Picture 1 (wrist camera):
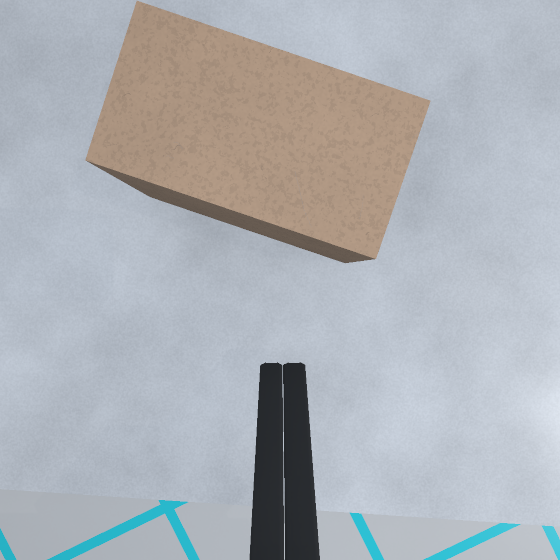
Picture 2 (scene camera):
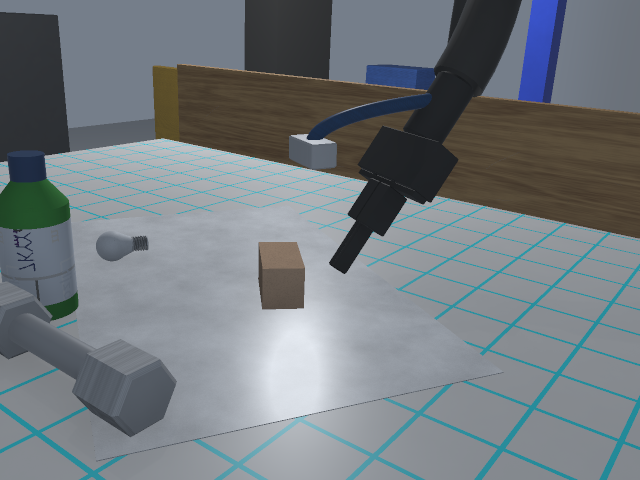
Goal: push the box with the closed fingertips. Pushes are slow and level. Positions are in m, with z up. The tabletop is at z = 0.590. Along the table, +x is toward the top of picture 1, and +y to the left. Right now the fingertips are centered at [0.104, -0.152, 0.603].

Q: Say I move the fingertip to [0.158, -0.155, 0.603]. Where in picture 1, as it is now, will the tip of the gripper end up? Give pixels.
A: [290, 205]

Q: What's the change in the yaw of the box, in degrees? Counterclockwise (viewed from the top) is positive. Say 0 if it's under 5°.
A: 20

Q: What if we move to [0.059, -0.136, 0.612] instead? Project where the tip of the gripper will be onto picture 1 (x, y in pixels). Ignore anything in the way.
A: [226, 541]
